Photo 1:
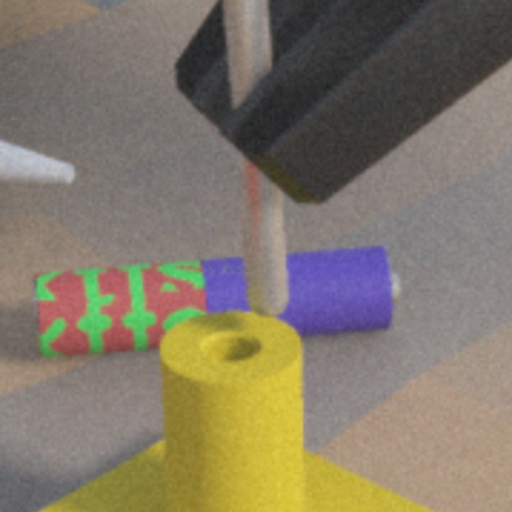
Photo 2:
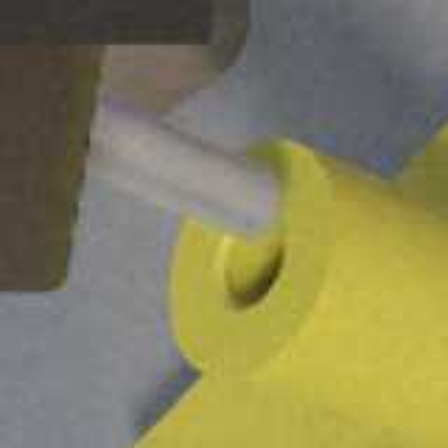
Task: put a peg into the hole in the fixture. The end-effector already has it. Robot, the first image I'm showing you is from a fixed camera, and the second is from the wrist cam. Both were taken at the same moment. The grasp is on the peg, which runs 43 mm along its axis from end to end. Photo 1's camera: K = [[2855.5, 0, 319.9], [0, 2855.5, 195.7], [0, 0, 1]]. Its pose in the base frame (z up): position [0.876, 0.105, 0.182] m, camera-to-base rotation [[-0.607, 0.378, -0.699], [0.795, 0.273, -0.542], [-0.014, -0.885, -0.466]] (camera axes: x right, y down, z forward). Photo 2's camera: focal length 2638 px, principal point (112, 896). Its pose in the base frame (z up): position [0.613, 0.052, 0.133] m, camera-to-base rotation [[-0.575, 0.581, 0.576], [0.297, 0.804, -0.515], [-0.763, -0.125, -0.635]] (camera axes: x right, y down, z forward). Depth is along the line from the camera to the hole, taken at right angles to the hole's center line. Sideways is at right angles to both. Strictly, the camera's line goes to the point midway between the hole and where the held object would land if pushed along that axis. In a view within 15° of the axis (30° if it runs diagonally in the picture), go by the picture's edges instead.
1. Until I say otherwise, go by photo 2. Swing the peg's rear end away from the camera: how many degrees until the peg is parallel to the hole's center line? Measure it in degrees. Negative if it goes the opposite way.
-3.0

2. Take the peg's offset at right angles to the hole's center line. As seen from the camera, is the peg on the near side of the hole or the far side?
near

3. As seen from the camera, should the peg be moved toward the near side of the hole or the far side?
far

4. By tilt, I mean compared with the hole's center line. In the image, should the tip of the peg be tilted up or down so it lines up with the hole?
up
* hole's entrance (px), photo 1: (230, 346)
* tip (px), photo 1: (269, 315)
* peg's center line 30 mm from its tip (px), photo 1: (249, 50)
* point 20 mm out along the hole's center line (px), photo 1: (224, 176)
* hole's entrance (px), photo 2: (249, 258)
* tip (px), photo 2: (274, 214)
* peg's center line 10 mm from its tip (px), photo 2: (145, 155)
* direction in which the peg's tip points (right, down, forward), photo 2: [0.77, 0.18, 0.61]
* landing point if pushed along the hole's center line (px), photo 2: (302, 225)
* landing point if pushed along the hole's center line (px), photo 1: (269, 334)

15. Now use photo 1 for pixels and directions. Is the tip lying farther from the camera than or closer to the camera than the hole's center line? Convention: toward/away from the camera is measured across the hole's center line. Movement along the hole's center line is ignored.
farther

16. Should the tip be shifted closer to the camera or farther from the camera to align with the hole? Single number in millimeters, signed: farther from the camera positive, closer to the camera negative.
-2.3
